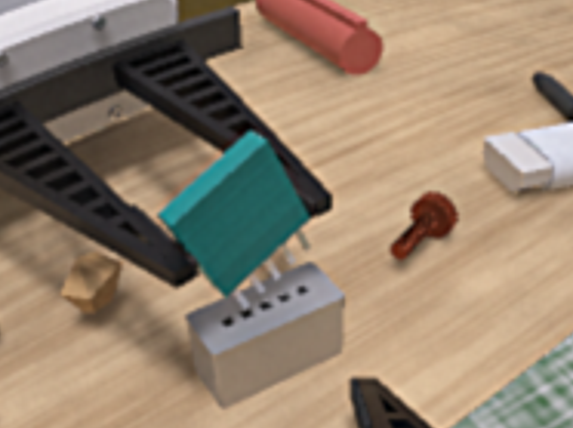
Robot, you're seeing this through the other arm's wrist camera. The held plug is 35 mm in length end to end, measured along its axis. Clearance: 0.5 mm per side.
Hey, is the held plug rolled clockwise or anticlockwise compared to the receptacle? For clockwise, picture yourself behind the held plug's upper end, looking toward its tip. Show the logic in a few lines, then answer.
Across its tip, its midline runs from (243, 307) to (309, 245)
Matched to the receptacle, that would run from (240, 304) to (312, 248)
So it's rolled about 7° anticlockwise
=> Anticlockwise
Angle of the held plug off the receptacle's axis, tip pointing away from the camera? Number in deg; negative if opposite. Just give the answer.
9
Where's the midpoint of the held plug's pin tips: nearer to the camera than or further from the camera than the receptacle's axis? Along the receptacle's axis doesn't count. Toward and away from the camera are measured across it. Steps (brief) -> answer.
Tip at (276, 276), receptacle at (265, 305)
Gap along the axis ≈ 5.2 mm
Pushed straight in, it lands at (277, 292)
Its miss has a component of 12.0 px further from the camera
Scale that way ≈ 2.85 px/mm
Offset = 12.0 / 2.85 = 4.2 mm
=> Further
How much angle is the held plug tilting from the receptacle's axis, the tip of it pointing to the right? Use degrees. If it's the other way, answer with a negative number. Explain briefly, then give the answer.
Tip at (276, 276)
30 mm back along its center line: (222, 192)
If it were straight, that would be at (270, 169)
The difference has a component of 49.7 px to the left
At about 4.82 px/mm, that's 49.7 / 4.82 = 10.3 mm
Its upper end leans asin(10.3 / 30) = 20° that way, so its tip points to the right
=> 20
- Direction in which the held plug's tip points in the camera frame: [0.37, 0.48, 0.80]
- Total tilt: 22°
